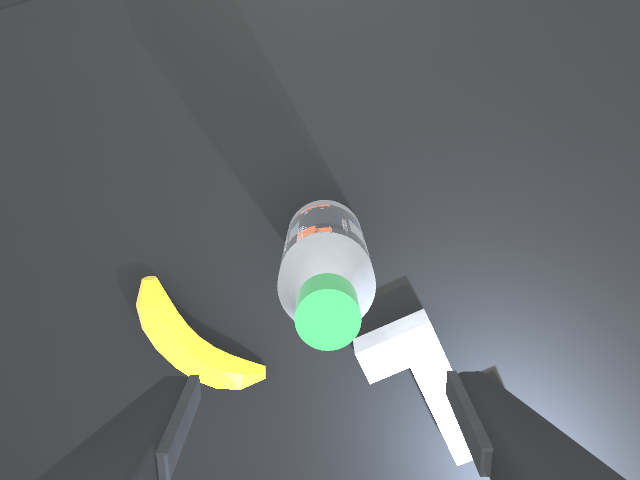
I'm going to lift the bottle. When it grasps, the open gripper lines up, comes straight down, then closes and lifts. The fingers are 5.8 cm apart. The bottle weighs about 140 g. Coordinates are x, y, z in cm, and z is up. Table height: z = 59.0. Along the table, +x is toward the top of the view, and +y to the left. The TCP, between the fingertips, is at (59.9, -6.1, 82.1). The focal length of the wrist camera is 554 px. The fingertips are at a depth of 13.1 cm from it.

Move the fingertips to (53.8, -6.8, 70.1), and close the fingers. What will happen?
The fingers miss it, and close on air.
